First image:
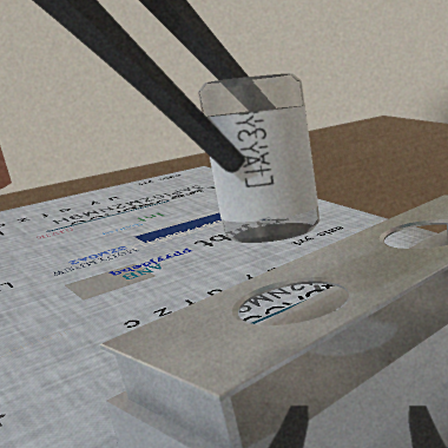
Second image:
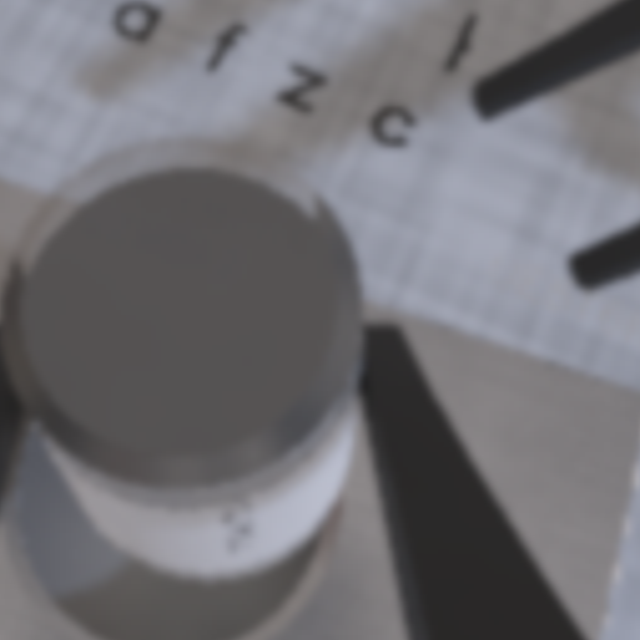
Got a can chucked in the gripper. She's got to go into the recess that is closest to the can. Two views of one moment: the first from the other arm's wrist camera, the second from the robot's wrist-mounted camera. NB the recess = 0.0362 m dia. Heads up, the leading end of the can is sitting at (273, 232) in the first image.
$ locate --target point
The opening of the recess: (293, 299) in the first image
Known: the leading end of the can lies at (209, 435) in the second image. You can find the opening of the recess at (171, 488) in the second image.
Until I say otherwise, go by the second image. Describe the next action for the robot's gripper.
Swing the can's tail end 3° right, pivoting on its leading end. Shift the can 4.5 mm left. Then push it straight in.
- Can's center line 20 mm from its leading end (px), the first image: (262, 165)
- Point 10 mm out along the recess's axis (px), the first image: (287, 270)
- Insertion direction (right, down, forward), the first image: [0.13, 0.92, 0.36]
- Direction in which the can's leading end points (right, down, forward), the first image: [0.10, 0.94, 0.32]
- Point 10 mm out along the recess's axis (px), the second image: (169, 468)
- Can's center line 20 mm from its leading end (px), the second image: (197, 381)
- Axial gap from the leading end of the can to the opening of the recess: 24.0 mm
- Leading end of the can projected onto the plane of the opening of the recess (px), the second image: (210, 486)
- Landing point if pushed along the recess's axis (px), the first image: (287, 304)
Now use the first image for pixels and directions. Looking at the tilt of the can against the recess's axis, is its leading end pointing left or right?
Left
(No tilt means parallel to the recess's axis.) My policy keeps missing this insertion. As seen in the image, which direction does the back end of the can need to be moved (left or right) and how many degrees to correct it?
Left, 2 degrees
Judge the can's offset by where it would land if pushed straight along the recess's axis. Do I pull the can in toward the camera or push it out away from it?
Push it out away from the camera, 3.9 mm.
